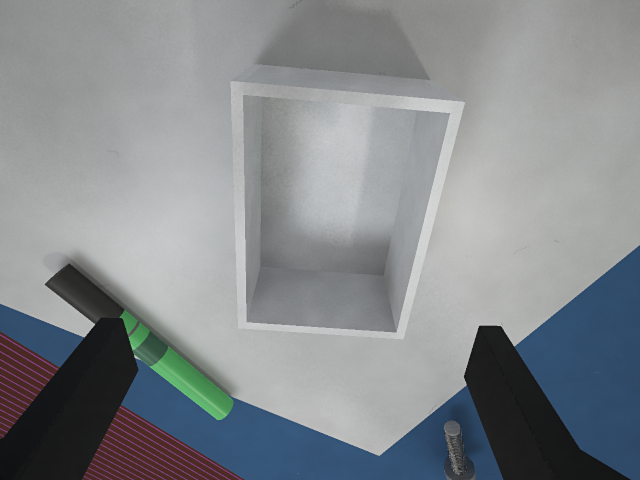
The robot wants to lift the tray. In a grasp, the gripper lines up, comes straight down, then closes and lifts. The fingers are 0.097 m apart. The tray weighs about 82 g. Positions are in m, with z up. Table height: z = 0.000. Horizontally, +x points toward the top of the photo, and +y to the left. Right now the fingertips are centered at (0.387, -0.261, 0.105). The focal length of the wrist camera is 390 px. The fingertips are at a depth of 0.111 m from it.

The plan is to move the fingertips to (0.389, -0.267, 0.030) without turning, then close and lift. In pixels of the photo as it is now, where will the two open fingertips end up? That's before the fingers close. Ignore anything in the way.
(214, 219) and (431, 224)

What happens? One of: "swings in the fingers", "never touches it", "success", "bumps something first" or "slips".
success
